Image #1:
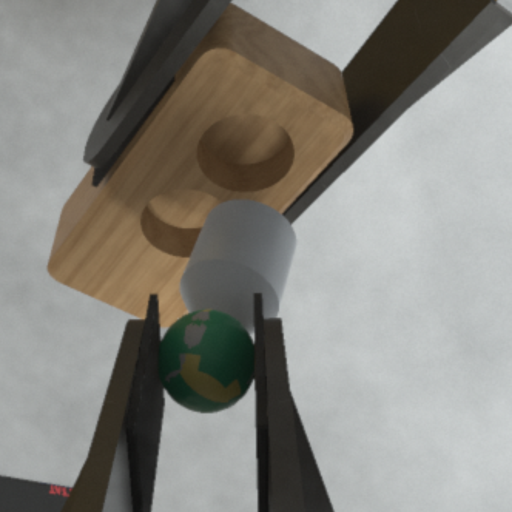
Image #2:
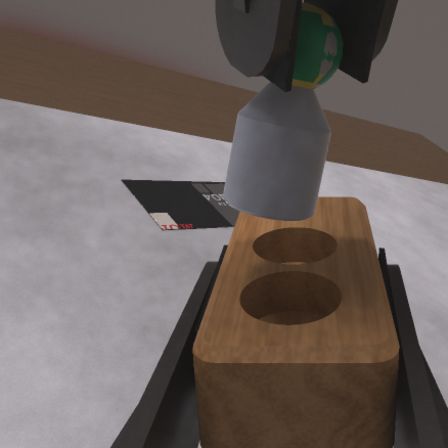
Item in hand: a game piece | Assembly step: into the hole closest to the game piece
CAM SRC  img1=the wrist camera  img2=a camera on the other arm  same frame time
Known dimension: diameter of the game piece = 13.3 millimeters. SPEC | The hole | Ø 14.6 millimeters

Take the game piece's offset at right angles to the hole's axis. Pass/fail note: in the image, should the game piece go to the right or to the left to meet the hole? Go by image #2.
To the right
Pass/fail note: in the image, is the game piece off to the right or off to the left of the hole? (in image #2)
Off to the left
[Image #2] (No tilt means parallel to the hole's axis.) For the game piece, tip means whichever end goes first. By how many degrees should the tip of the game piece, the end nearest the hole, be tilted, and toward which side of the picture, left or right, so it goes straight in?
12° to the right
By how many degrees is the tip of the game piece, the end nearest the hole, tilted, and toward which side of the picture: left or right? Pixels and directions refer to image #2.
12° to the left
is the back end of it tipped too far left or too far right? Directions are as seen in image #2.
right
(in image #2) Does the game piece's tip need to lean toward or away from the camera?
It needs to lean away from the camera.
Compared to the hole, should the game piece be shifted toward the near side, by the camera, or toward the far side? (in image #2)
Toward the near side, 4 mm.
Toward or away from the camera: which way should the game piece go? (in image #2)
Toward the camera
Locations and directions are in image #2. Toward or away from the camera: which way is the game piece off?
Away from the camera
